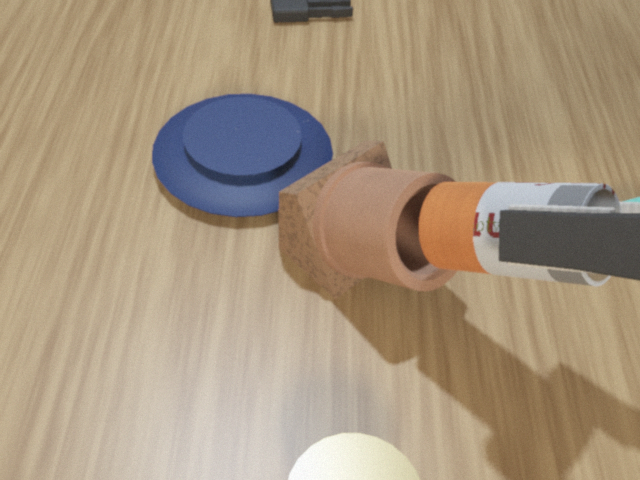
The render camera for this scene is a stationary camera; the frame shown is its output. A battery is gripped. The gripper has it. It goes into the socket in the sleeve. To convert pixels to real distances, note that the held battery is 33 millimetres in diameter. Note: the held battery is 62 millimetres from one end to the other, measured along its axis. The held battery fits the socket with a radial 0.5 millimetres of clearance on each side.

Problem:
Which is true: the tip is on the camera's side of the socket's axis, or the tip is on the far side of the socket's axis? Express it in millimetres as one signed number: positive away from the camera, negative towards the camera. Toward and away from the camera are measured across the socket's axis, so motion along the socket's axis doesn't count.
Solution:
-0.8

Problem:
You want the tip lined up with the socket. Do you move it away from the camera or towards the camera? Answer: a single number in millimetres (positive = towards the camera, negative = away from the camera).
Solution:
-0.8

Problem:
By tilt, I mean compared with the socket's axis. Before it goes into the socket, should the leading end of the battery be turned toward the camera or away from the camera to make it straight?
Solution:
away

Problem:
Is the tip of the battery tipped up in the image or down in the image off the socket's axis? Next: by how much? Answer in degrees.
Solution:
down, 5°

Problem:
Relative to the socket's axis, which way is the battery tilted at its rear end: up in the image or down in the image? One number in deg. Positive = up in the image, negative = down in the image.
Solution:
5
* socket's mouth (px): (431, 232)
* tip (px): (445, 225)
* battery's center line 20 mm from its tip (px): (490, 228)
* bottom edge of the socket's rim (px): (423, 275)
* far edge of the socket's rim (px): (460, 237)
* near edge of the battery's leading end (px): (418, 220)
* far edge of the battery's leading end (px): (469, 230)
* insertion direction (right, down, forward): [-0.59, -0.14, 0.79]
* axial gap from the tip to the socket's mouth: 7.1 mm
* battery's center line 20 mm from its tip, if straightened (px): (486, 232)
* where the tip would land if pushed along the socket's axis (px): (431, 223)
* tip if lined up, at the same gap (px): (444, 235)
